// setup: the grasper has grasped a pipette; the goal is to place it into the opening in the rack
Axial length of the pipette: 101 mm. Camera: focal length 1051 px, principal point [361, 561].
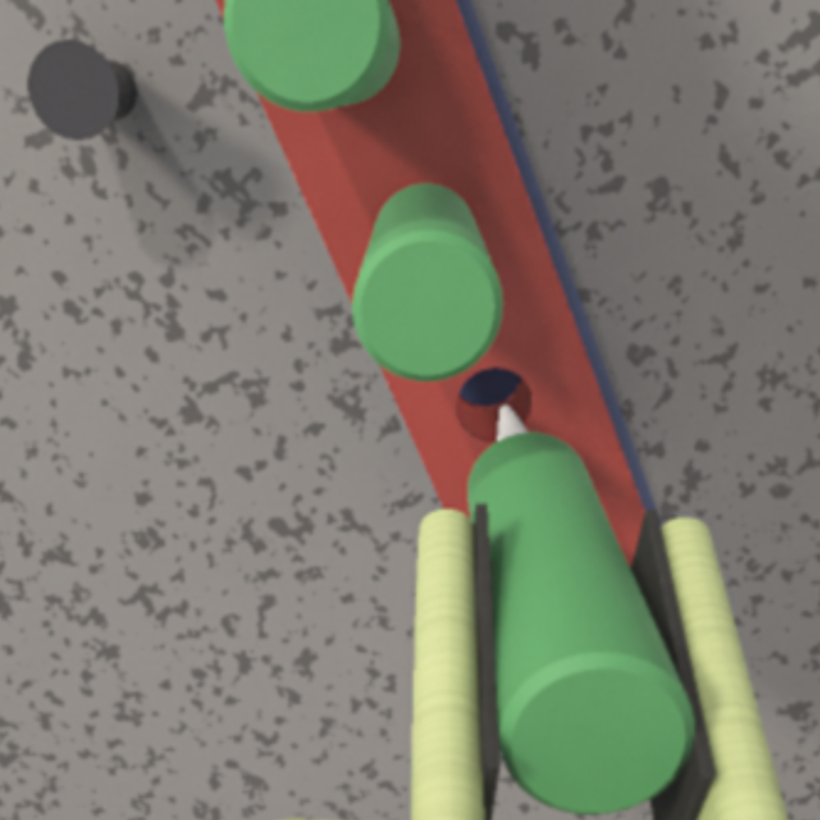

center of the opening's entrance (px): [494, 405]
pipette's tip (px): [505, 410]
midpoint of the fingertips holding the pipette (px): [556, 561]
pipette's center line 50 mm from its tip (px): [535, 519]
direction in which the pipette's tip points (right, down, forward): [0.05, -0.41, 0.91]
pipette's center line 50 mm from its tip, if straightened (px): [534, 518]
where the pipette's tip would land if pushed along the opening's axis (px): [504, 406]
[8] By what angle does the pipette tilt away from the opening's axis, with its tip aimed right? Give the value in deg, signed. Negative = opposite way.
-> 0
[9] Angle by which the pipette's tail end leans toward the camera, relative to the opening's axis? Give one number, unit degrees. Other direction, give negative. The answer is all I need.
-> 0
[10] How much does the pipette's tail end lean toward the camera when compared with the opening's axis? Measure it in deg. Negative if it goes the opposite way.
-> 0
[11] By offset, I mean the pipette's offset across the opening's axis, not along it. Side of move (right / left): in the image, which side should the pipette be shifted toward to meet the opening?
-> Left
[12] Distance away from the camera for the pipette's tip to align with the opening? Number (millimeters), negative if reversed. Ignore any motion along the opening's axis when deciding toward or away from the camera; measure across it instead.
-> -0.6
